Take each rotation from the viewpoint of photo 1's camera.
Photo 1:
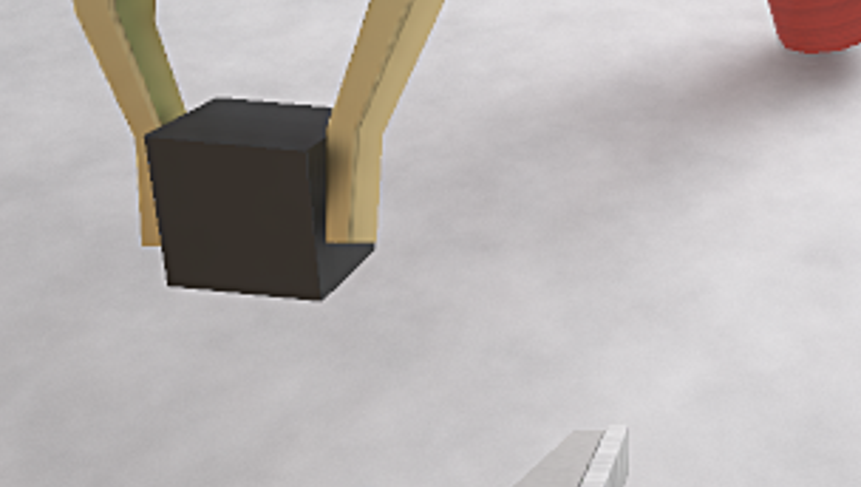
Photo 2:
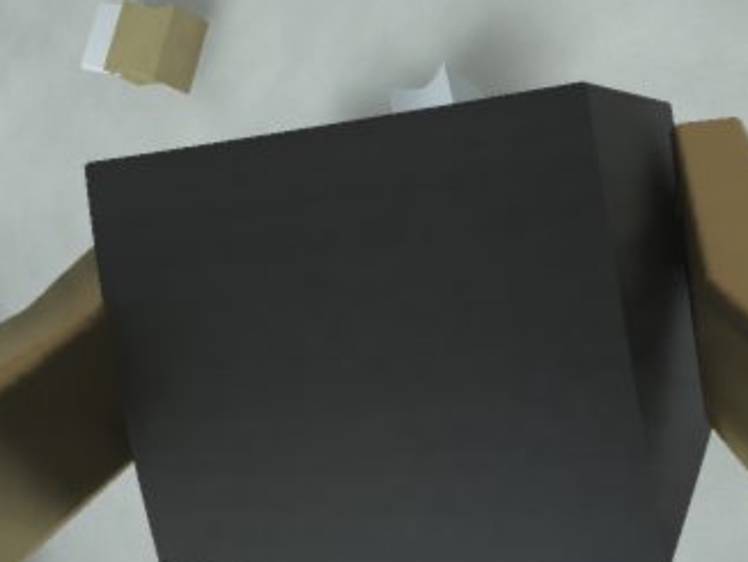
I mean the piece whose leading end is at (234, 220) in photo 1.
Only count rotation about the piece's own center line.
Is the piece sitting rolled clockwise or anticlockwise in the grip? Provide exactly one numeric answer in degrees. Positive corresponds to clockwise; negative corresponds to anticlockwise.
8
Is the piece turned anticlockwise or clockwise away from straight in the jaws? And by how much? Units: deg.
8 degrees clockwise
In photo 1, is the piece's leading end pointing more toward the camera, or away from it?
toward
